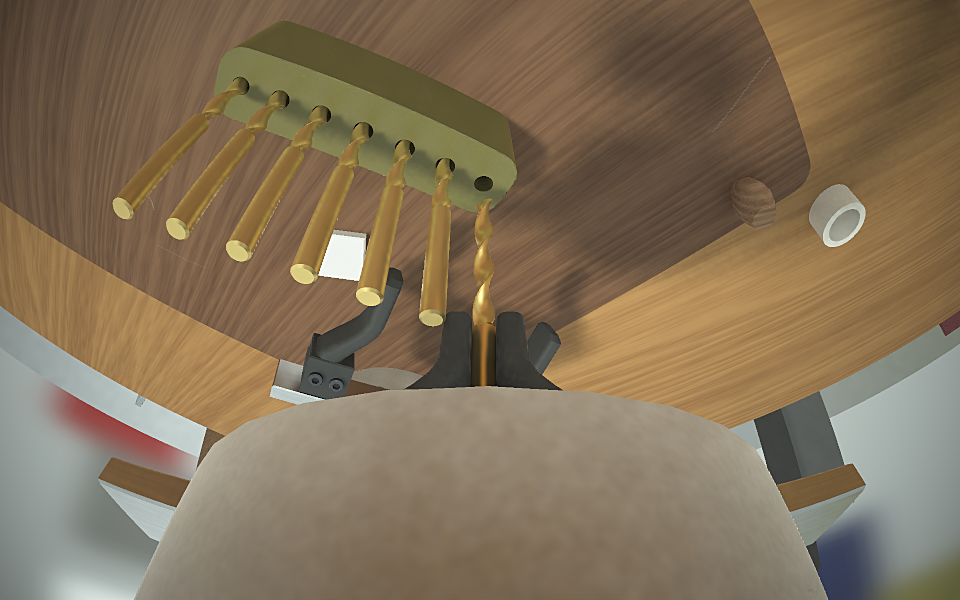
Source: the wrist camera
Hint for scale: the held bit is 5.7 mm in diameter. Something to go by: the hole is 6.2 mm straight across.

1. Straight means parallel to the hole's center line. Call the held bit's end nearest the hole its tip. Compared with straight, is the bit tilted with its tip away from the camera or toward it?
It's tilted with its tip toward the camera.

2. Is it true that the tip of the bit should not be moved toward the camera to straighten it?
Yes

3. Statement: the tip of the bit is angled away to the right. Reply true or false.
true

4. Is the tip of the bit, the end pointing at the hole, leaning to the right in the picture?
Yes
